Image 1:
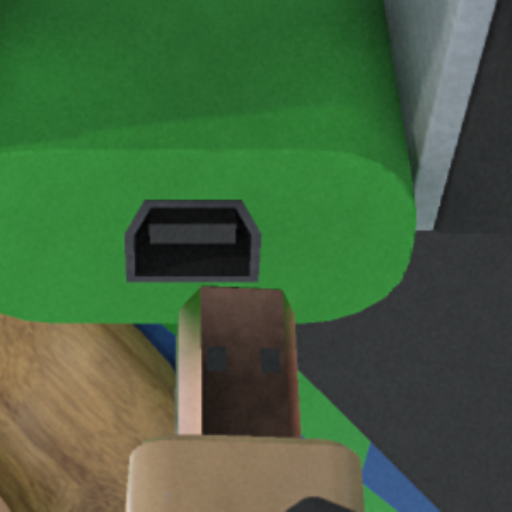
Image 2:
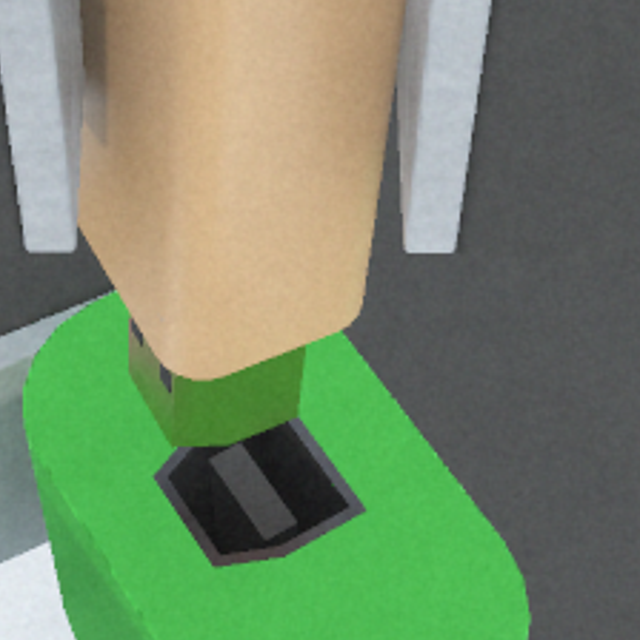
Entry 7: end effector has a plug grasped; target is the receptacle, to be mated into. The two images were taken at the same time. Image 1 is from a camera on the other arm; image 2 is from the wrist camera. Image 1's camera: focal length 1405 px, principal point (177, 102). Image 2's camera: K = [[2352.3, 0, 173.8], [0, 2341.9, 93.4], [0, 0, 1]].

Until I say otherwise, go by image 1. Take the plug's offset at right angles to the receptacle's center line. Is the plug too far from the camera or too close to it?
Too close to the camera, by 0.8 mm.
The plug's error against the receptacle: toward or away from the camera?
Toward
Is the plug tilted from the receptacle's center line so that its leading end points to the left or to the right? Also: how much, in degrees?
0°
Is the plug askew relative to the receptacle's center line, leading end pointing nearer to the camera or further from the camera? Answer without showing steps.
nearer
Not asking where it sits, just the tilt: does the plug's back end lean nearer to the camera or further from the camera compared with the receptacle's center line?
further
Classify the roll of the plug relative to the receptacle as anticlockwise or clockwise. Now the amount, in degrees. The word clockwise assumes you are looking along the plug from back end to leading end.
4° clockwise
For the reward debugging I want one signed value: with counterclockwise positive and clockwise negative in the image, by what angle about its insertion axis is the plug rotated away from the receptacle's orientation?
-4°
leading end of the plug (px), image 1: (236, 313)
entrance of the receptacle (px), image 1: (192, 242)
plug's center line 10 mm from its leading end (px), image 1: (239, 445)
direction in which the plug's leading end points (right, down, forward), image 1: [0.00, -0.77, 0.63]
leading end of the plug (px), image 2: (207, 389)
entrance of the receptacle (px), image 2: (252, 483)
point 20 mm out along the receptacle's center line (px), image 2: (237, 291)
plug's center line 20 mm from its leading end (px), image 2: (222, 162)
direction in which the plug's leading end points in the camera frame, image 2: [-0.03, 0.67, 0.74]
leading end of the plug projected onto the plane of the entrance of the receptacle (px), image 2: (213, 453)
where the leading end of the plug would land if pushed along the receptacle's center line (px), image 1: (233, 234)
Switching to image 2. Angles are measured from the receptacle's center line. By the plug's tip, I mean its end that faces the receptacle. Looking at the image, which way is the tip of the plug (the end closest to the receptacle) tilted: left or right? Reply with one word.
left
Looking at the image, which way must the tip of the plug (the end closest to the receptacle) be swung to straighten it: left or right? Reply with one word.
right
